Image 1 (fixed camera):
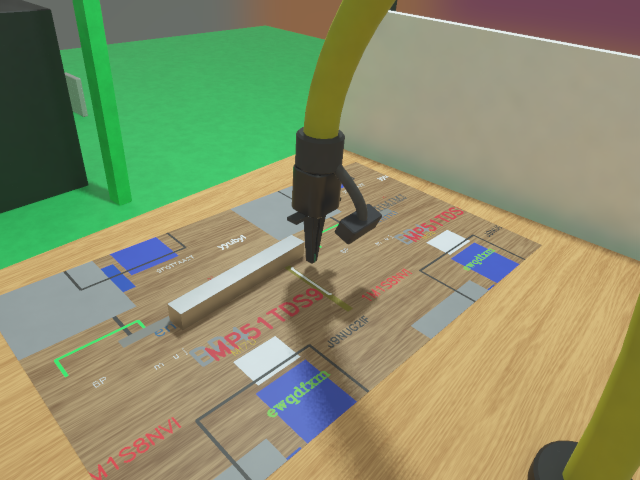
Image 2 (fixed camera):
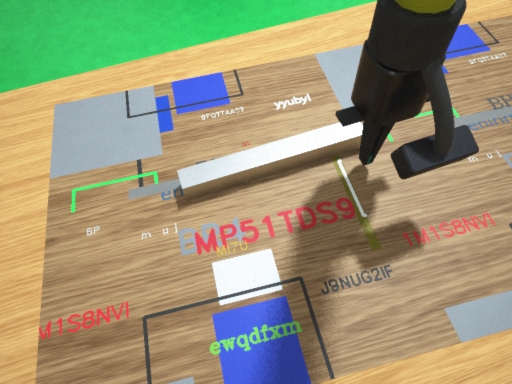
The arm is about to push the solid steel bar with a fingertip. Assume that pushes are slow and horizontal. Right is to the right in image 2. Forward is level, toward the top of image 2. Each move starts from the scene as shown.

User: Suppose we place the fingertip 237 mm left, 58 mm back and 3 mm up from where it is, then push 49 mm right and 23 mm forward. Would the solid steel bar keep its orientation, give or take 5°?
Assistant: Yes.

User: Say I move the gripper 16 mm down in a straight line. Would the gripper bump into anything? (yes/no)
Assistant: yes

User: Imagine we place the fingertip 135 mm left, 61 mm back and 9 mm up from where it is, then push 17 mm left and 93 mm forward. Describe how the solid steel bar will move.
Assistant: It slides, and turns clockwise by about 30° (seen from above).

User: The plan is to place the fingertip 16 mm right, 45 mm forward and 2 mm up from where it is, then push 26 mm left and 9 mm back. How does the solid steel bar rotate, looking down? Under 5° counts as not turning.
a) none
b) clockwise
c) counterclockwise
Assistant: a

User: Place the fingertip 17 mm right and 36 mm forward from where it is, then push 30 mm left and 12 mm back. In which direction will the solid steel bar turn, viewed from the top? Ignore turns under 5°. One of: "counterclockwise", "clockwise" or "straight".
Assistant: straight

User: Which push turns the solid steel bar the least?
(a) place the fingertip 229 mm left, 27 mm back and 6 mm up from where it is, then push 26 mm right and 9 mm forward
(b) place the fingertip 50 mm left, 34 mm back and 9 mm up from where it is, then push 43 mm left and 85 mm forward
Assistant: (a)
